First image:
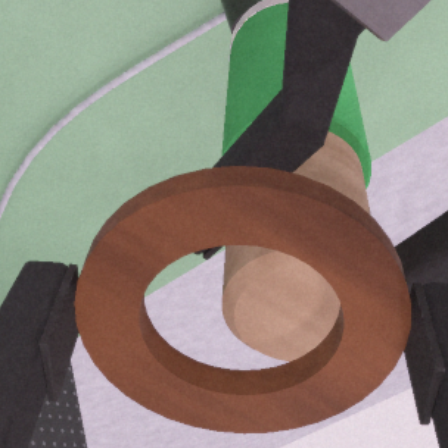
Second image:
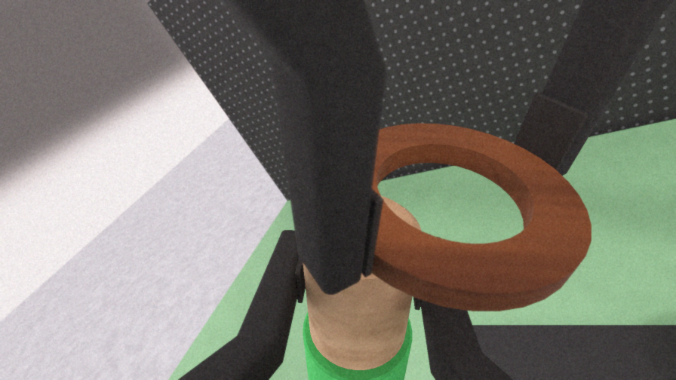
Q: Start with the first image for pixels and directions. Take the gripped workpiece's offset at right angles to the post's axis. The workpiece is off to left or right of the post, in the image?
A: Left
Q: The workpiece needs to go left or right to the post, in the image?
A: Right
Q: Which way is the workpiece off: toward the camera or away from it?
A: Toward the camera, 12.9 mm.
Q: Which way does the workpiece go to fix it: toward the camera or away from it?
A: Away from the camera, 12.9 mm.
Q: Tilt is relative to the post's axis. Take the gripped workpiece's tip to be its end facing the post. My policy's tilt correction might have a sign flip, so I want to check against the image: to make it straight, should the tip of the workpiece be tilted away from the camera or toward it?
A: The tip should be tilted toward the camera.
